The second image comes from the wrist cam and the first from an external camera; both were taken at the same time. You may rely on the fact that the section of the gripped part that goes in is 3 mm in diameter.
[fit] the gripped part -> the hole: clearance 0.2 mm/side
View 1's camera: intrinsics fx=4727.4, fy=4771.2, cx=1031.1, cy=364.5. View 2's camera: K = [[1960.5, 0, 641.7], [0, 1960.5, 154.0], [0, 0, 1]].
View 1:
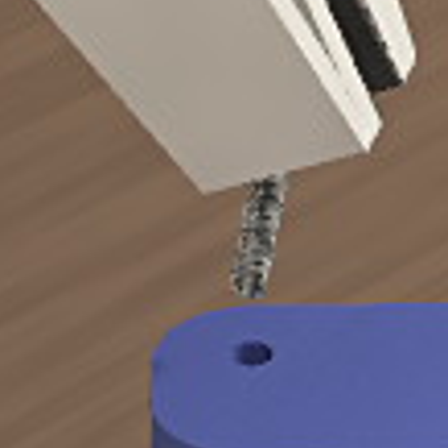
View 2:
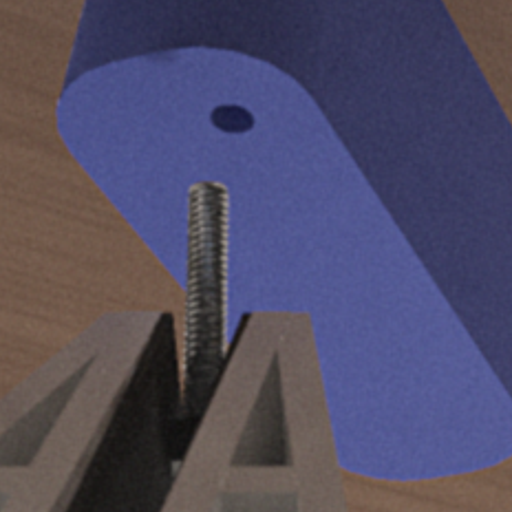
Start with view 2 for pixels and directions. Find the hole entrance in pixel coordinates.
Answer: (232, 119)
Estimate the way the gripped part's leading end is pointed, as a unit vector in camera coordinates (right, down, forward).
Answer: [-0.10, -0.85, 0.52]
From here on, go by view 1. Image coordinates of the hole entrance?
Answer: (252, 353)
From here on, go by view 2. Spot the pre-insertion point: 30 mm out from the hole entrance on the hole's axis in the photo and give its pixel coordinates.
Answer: (170, 459)
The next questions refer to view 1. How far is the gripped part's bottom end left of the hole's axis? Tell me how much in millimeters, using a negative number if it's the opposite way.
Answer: 0.3
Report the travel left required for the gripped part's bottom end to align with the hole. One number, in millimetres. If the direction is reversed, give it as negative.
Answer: -0.3
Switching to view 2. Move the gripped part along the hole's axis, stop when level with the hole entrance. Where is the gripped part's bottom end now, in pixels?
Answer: (221, 118)
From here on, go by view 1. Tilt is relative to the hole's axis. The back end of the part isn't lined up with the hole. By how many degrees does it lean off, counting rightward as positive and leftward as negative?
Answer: +10°
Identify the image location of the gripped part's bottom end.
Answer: (246, 289)
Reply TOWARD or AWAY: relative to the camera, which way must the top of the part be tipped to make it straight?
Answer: TOWARD
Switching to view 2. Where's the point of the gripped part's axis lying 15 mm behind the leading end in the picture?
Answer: (204, 374)
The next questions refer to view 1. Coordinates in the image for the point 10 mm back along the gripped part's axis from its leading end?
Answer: (267, 186)
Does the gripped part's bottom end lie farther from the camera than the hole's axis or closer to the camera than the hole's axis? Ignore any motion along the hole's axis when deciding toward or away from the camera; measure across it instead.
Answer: closer
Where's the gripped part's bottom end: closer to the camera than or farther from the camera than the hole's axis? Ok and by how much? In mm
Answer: closer, 0.7 mm
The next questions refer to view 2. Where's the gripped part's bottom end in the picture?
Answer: (208, 189)
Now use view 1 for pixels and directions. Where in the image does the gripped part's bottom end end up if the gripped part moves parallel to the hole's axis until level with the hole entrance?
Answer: (248, 359)
